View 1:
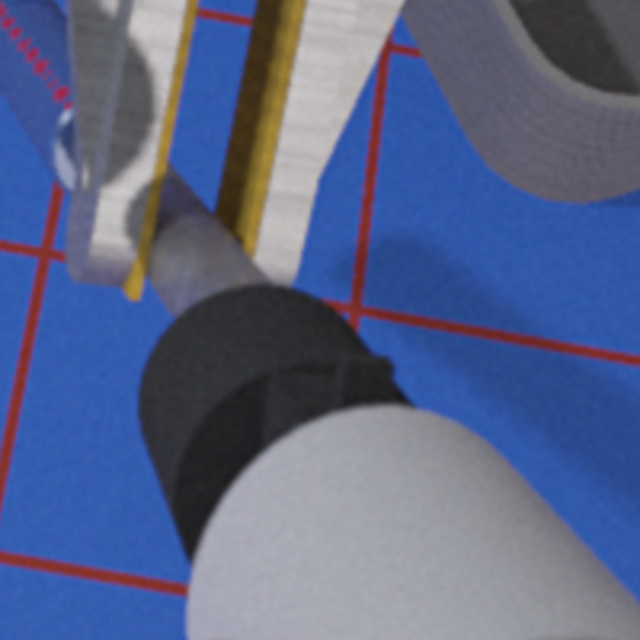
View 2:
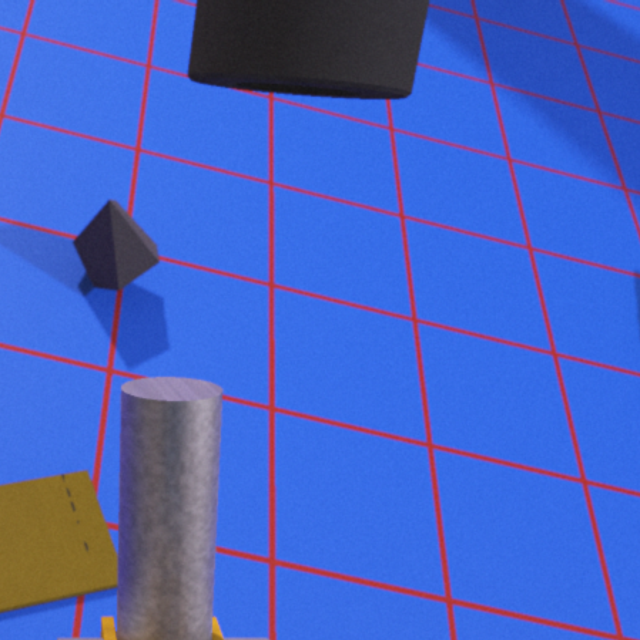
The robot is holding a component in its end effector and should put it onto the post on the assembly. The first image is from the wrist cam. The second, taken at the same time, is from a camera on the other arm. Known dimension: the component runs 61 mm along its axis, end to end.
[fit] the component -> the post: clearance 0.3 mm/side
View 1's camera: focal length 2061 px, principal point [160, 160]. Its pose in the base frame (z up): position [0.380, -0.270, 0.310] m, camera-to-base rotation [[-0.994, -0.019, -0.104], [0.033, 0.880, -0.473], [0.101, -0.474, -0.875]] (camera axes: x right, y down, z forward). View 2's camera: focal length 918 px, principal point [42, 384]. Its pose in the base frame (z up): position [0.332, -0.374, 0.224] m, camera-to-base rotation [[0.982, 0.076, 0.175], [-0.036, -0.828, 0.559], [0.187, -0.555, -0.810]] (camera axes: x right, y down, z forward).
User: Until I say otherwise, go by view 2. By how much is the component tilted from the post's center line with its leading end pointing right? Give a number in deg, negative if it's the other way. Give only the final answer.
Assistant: -6
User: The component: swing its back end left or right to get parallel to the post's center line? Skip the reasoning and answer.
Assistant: Left
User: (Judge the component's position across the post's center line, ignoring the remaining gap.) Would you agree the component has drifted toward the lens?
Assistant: Yes
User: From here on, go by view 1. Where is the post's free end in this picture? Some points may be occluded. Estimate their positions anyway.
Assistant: [261, 352]
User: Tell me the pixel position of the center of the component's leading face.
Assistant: [256, 399]
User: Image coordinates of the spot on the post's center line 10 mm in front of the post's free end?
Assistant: [297, 399]
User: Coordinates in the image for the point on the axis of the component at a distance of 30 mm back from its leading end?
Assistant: [358, 582]
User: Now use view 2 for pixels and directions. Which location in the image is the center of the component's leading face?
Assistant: [295, 89]
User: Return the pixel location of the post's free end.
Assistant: [171, 388]
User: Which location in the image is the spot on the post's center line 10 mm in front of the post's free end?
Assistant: [175, 267]
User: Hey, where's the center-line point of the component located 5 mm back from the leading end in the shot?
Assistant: [307, 15]
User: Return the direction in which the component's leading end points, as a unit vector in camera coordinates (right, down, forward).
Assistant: [-0.09, 0.96, 0.27]
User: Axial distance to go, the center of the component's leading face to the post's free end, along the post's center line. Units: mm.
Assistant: 23.4 mm
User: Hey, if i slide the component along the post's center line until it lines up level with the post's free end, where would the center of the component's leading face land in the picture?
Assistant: [277, 401]
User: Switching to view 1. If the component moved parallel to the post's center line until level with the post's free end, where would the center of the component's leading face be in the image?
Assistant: [177, 288]
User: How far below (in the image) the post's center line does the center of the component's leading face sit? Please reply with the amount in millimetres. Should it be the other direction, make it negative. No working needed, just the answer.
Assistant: -5.7
